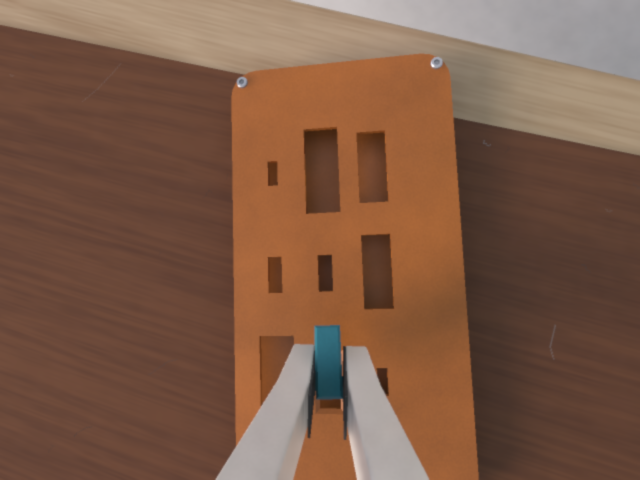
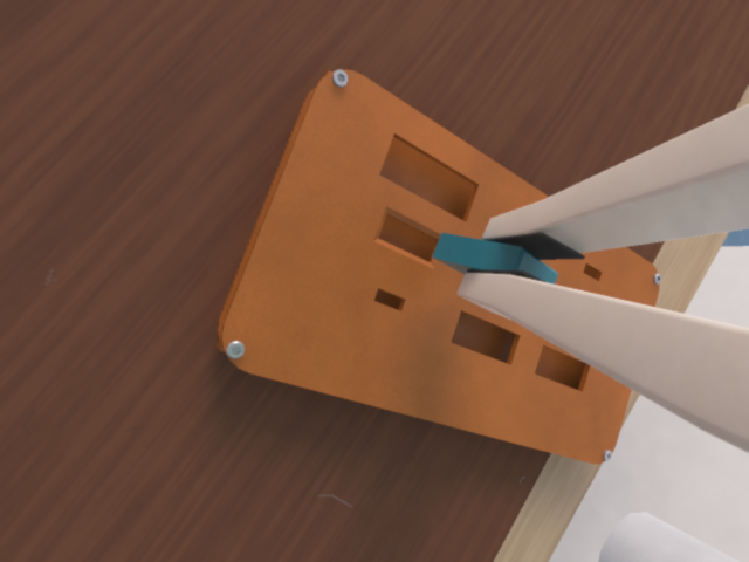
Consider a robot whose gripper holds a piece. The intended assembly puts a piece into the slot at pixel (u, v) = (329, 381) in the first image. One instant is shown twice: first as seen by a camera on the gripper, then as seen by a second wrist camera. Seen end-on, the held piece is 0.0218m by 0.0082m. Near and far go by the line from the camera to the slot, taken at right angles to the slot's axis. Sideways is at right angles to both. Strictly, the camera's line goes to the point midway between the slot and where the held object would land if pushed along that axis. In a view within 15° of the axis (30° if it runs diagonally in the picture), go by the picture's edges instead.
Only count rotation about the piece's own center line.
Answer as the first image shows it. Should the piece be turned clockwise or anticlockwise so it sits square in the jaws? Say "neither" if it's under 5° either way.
neither

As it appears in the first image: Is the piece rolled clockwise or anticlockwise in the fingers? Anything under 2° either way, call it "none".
anticlockwise
